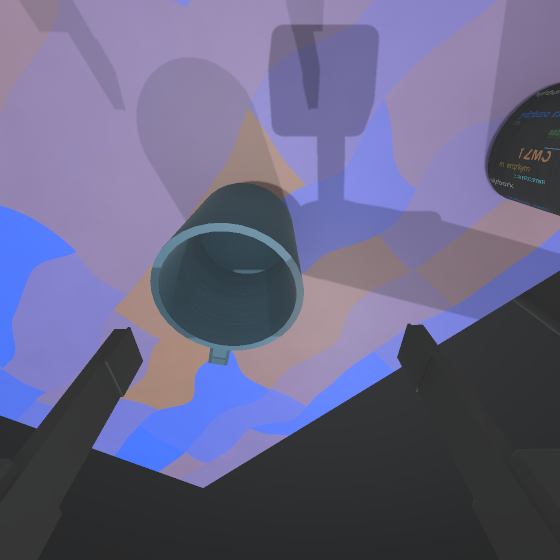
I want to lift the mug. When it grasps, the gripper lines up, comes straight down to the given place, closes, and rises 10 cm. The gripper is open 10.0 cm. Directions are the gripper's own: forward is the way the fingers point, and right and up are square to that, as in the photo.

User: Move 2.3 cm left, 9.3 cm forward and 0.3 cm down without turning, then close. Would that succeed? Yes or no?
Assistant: Yes

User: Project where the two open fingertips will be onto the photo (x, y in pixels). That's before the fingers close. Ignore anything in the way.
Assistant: [166, 250] and [312, 249]
